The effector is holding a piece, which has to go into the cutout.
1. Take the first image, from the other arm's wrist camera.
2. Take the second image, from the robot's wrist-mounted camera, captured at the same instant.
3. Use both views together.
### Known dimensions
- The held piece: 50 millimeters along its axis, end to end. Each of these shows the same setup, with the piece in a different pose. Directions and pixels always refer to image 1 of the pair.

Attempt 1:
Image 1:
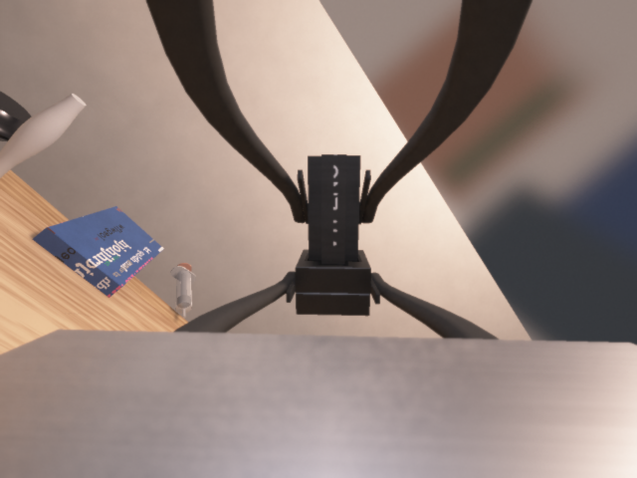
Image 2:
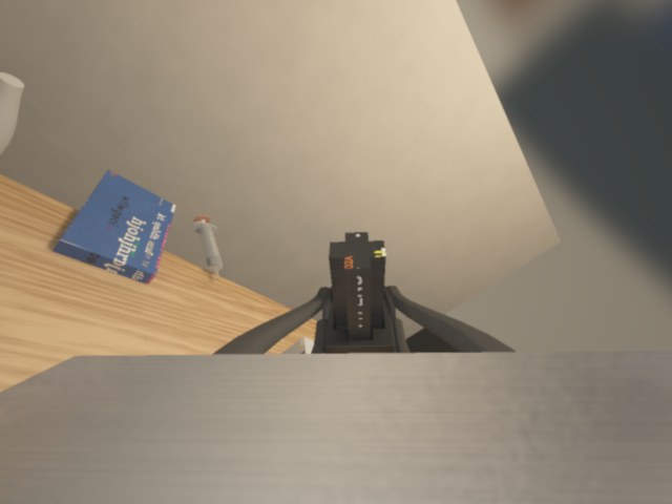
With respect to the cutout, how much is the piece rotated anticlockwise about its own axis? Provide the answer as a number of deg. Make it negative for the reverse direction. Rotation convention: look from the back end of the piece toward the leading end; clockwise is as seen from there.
0
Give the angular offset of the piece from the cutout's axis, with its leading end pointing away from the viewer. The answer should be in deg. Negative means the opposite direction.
0
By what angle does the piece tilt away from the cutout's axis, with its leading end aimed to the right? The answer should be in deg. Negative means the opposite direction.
0
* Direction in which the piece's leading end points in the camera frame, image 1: [0.00, 0.98, 0.20]

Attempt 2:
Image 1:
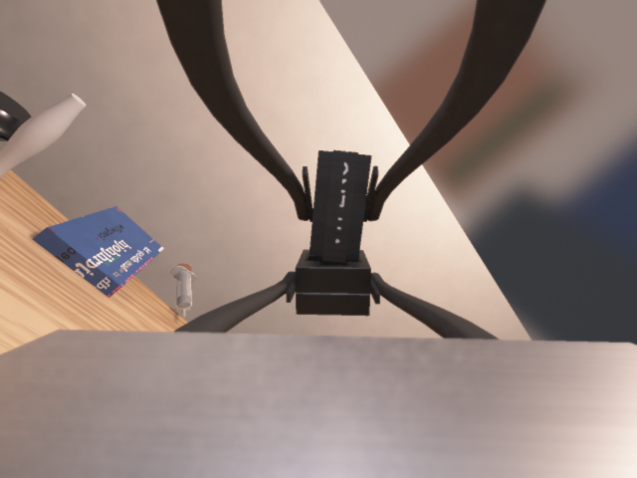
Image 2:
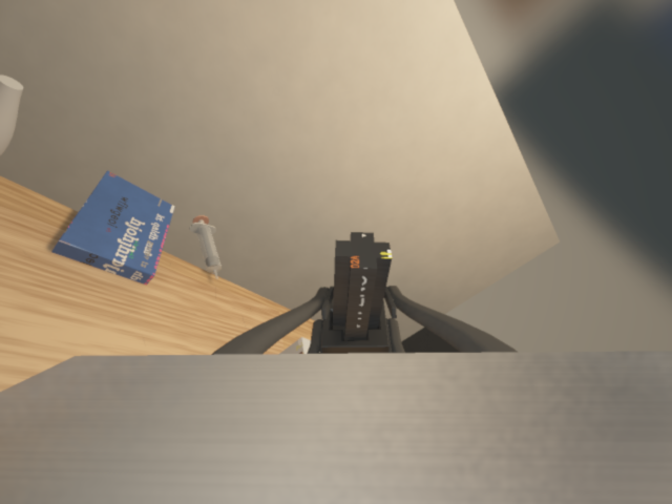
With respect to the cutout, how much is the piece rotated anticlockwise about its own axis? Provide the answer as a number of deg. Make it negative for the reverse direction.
0
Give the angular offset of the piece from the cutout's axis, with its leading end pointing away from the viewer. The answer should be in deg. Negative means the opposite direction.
0
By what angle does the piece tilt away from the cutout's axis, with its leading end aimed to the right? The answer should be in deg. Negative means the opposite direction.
-5
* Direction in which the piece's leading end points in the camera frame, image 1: [-0.10, 0.97, 0.21]

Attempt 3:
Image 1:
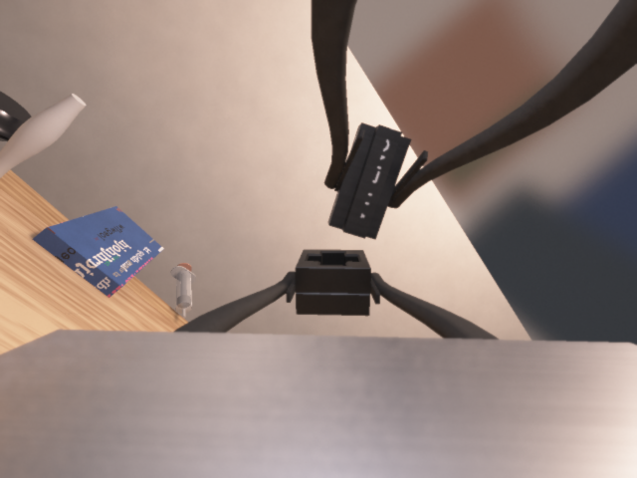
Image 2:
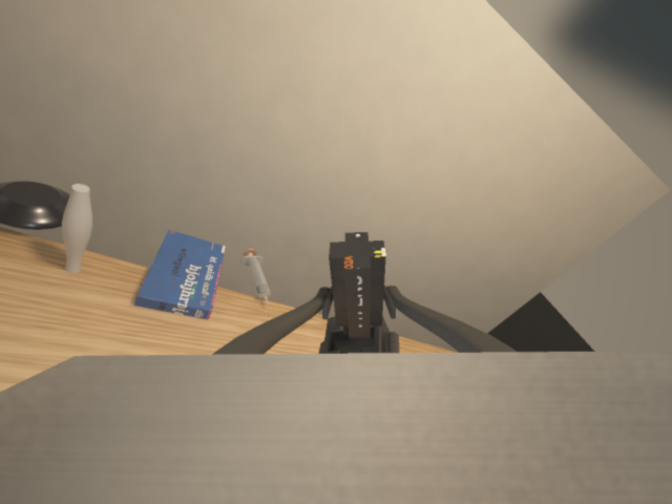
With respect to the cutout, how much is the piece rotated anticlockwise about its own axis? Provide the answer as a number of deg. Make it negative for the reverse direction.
4
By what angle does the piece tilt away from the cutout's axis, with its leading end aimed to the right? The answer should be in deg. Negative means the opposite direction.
-17
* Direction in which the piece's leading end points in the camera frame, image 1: [-0.30, 0.93, 0.20]

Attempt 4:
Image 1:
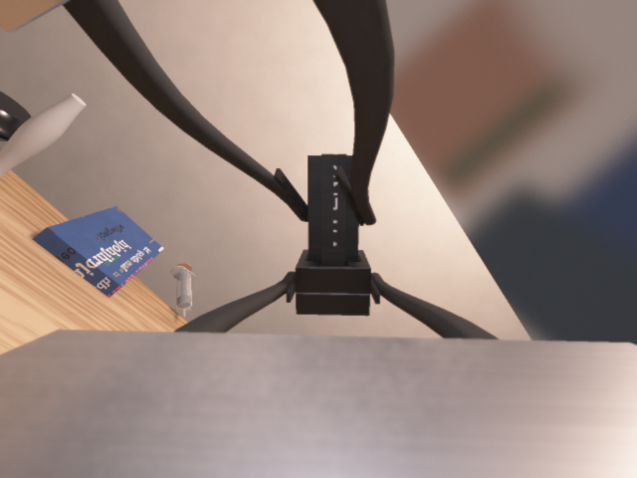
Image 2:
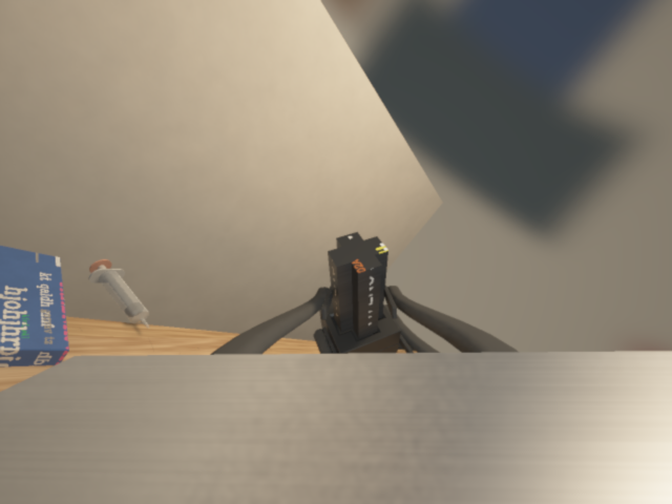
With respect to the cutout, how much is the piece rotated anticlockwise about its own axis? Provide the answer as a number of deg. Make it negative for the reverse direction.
0
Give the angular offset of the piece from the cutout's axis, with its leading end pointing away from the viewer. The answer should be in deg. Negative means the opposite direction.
0
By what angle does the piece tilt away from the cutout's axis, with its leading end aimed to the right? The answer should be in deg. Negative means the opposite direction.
0
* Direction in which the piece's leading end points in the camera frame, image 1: [0.00, 0.98, 0.20]

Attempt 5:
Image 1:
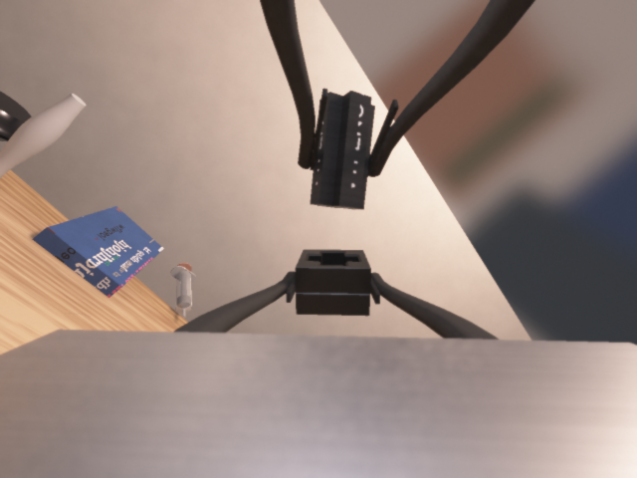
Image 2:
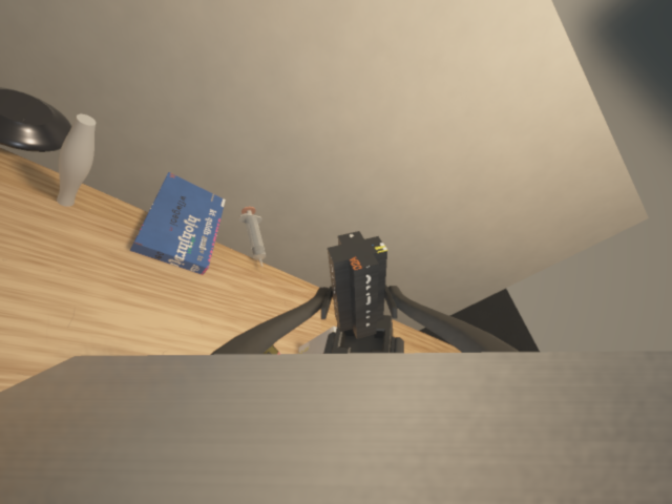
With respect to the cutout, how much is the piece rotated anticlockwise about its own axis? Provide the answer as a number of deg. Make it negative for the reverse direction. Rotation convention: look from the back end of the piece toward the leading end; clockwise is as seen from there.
27
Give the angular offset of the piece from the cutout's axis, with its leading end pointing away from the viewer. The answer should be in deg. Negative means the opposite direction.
-7
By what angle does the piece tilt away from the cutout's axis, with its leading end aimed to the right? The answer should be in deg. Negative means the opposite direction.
-5
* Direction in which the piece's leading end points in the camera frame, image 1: [-0.10, 0.99, 0.08]
